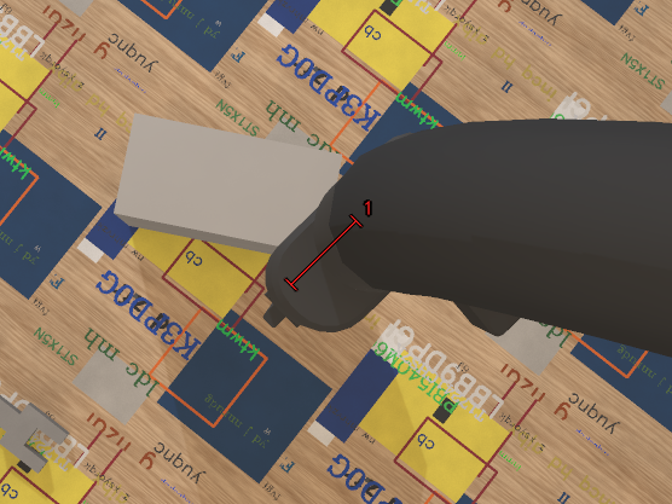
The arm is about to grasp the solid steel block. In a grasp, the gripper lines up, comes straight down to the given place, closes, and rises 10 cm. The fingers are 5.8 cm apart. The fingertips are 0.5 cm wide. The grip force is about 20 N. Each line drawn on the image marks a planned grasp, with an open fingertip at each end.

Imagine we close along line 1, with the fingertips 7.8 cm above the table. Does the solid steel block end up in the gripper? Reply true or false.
false
